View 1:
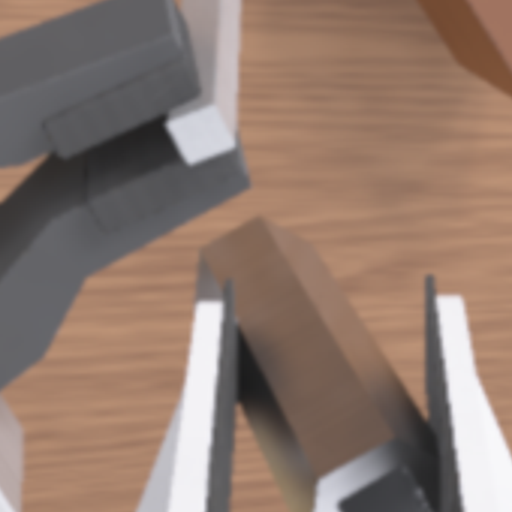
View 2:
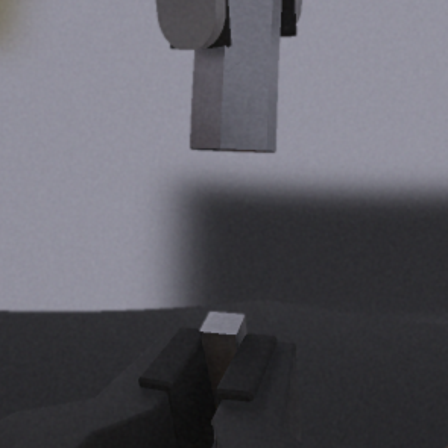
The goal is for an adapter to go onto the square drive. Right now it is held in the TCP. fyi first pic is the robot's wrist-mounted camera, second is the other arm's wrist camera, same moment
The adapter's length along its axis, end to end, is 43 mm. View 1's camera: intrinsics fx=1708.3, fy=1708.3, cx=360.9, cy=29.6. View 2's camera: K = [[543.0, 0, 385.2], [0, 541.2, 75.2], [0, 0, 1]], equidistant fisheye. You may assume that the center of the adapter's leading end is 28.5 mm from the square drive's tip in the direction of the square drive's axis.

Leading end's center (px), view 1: (252, 274)
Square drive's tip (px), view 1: (201, 134)
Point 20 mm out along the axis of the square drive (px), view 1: (194, 225)
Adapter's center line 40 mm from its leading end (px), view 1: (372, 489)
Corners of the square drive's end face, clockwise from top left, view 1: (166, 122), (214, 104), (236, 146), (188, 164)
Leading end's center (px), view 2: (233, 151)
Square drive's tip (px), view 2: (222, 322)
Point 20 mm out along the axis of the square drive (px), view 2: (208, 214)
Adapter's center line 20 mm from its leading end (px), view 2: (239, 27)
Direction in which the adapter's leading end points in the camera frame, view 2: [-0.01, 0.99, -0.15]
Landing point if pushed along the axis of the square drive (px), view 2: (248, 307)
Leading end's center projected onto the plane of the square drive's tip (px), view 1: (254, 139)
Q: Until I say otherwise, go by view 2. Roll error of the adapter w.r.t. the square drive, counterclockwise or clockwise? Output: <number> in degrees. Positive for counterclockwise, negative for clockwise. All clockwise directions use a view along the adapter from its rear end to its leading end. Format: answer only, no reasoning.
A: 0
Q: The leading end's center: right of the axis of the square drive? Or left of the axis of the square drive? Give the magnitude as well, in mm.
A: Right, 4.8 mm
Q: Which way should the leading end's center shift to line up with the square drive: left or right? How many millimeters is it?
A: Left, 4.8 mm
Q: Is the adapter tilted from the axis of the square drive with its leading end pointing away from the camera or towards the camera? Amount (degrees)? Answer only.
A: Towards, 16°
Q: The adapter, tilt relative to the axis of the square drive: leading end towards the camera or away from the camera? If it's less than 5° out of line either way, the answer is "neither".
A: Towards
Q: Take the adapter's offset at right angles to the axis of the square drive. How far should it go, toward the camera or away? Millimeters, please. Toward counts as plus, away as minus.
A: +4.3 mm
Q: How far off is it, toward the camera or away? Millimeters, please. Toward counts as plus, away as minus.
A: -4.3 mm
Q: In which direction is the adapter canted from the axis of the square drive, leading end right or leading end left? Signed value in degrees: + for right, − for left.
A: -6
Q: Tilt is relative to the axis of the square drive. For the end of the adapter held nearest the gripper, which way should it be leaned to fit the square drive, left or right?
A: left
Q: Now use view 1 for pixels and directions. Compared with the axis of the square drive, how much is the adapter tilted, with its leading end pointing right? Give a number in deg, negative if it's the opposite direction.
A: -15
